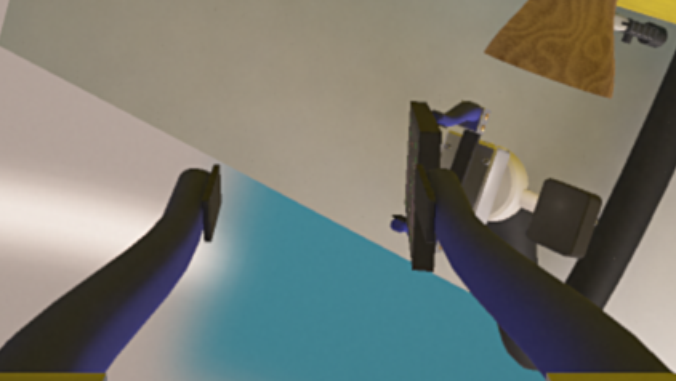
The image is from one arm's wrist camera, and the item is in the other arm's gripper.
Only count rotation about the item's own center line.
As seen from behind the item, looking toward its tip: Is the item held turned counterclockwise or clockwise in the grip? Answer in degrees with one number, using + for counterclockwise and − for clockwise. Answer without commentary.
-17
